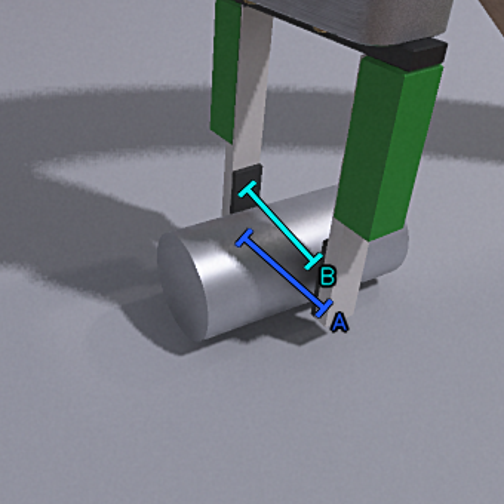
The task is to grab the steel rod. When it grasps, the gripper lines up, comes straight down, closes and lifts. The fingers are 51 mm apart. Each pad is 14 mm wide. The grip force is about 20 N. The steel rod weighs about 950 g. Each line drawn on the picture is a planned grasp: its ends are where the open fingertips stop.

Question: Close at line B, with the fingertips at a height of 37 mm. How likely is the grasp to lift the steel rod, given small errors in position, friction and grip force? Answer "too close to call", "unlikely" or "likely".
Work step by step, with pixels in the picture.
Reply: Open fingertips: [247, 188] and [313, 261]
Way in: clear.
The fingers overlap it by 4 mm from their tips.
They meet a corner or a slope.
That's too steep for friction to hold.
Answer: unlikely
